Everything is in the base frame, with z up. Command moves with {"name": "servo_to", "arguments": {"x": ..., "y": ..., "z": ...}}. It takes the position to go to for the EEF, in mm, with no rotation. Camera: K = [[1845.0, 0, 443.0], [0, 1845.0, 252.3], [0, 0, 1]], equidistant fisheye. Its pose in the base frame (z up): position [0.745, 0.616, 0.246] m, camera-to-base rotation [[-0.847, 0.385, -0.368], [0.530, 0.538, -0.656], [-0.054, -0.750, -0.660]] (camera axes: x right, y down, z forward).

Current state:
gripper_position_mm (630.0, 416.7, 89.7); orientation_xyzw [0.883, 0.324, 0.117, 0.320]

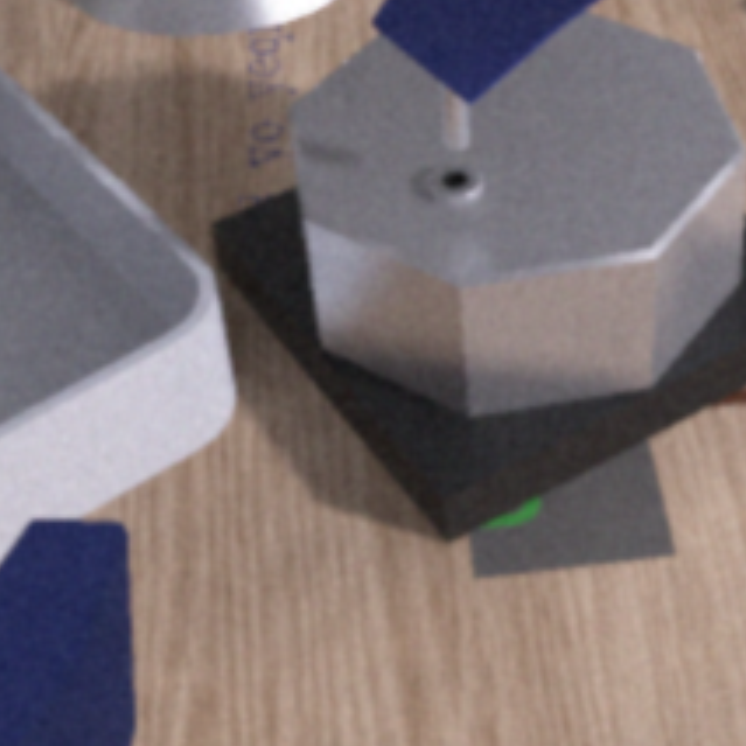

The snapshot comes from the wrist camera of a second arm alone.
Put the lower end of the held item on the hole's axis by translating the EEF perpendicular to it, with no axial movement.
{"name": "servo_to", "arguments": {"x": 630.4, "y": 416.0, "z": 89.7}}
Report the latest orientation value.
[0.883, 0.324, 0.117, 0.320]
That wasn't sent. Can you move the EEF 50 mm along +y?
{"name": "servo_to", "arguments": {"x": 630.0, "y": 466.7, "z": 89.7}}
